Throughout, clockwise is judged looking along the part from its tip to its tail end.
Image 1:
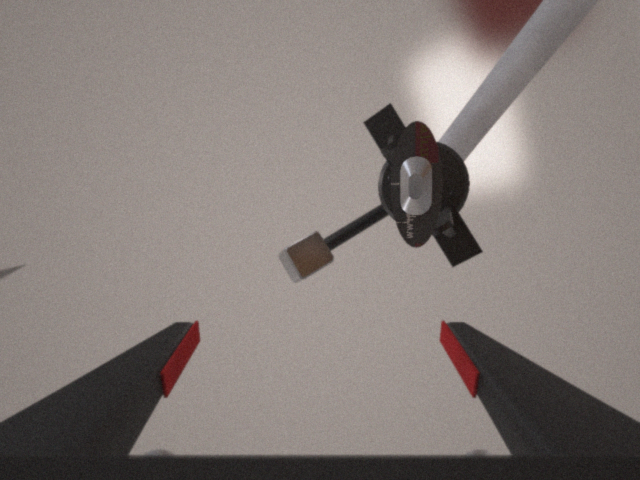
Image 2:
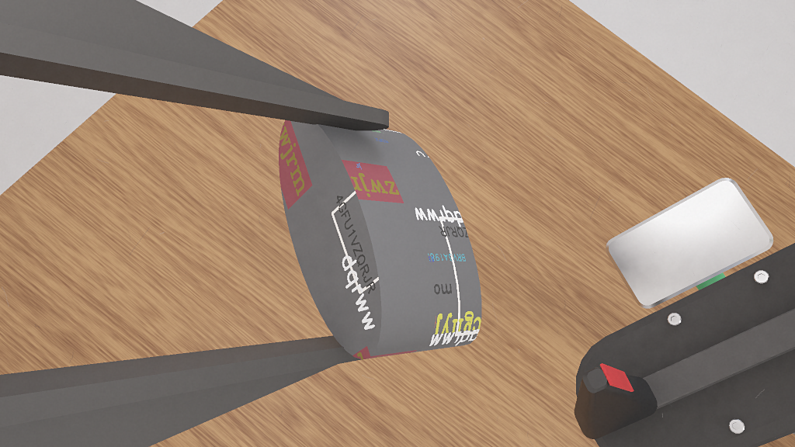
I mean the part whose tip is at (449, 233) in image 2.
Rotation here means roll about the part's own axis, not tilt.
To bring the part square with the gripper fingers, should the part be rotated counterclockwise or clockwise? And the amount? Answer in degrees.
counterclockwise, 31°

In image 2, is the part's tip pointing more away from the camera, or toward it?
away
